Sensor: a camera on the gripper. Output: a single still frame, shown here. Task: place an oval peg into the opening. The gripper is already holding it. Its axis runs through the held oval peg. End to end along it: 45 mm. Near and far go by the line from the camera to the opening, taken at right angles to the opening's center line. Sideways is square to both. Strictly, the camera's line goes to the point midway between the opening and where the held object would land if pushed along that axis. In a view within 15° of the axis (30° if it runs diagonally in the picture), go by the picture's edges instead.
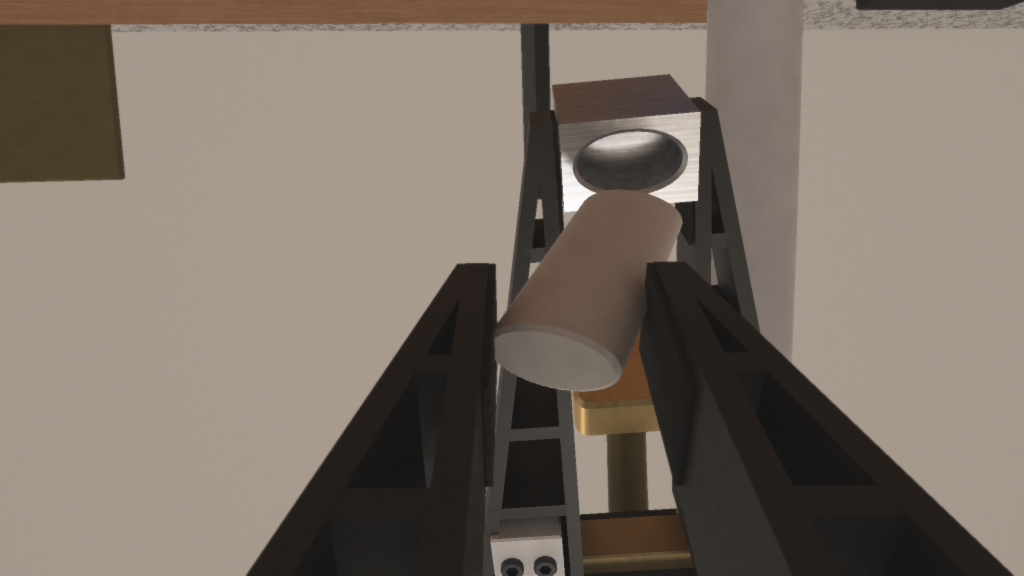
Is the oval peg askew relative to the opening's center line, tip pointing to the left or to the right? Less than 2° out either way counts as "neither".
right

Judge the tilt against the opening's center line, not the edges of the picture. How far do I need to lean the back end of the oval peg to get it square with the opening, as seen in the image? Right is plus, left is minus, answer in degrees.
20°

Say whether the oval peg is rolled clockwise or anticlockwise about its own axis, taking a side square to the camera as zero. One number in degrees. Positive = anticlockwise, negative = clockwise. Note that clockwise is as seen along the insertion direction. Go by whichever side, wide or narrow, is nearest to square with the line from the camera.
22

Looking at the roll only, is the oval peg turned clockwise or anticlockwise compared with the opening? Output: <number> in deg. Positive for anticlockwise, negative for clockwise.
-5

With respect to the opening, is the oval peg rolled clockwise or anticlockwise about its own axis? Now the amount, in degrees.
clockwise, 5°

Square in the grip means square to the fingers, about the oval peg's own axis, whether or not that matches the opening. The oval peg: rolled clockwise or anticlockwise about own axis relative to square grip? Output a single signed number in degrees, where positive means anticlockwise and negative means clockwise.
0

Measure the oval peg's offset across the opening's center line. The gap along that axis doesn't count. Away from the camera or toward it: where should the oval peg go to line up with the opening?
Toward it
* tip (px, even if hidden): (631, 214)
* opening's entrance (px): (630, 163)
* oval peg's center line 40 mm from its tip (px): (562, 339)
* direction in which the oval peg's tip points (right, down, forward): [0.36, -0.49, 0.80]
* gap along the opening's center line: 13.6 mm
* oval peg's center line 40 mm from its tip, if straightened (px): (675, 339)
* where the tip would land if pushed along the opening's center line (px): (621, 186)
